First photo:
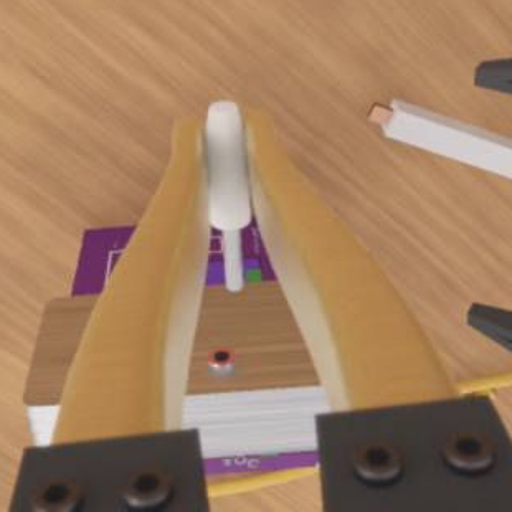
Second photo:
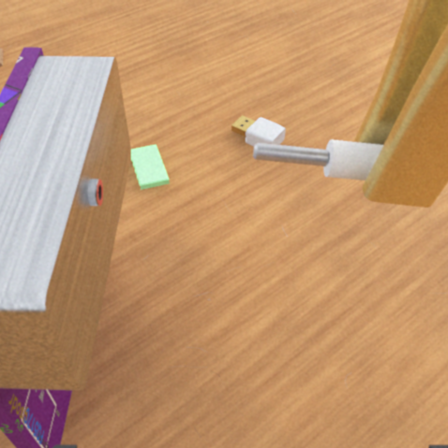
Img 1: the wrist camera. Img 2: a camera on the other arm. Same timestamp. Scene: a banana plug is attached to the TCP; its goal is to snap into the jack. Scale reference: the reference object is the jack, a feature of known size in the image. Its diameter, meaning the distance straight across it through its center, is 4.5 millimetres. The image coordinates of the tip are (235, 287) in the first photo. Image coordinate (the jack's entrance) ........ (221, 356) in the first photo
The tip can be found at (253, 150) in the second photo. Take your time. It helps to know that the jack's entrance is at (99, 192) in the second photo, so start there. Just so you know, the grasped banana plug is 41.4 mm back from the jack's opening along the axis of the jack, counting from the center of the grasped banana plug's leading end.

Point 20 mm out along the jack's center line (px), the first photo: (215, 300)
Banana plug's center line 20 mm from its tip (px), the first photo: (230, 211)
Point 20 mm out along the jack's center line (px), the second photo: (171, 193)
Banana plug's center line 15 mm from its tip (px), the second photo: (316, 157)
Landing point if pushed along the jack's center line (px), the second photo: (80, 148)
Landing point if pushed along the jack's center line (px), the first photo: (247, 414)
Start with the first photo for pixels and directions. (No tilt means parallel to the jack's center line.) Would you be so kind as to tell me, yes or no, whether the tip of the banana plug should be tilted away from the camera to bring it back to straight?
Yes
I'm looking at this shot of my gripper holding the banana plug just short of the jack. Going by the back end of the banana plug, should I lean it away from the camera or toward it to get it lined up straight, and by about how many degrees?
Toward the camera, 5°
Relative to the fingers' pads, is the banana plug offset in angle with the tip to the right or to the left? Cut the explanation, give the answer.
Left
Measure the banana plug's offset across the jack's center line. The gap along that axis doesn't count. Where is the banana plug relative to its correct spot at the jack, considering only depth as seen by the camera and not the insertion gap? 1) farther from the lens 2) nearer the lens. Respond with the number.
2
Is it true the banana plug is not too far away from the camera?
Yes
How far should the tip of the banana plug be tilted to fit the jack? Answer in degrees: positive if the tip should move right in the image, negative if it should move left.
+2°
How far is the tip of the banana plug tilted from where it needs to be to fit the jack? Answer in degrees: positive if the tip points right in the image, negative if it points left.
-2°
